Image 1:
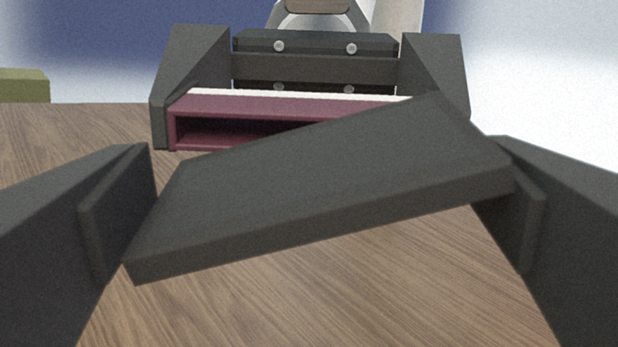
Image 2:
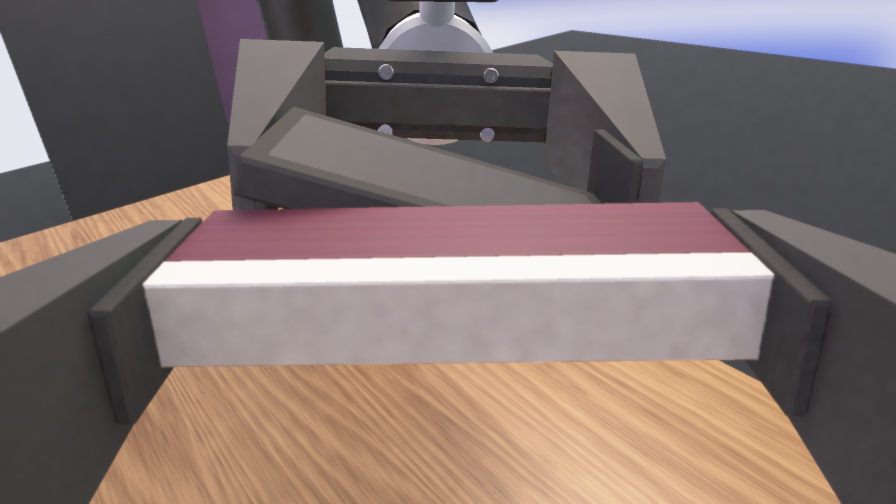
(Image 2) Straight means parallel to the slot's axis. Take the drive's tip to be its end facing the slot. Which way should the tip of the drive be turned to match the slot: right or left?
Left

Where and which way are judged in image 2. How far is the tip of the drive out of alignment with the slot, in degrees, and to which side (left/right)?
2 degrees, right

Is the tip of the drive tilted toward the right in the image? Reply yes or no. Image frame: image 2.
yes

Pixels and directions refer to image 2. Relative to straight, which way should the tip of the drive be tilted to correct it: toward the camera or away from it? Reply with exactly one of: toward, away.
away
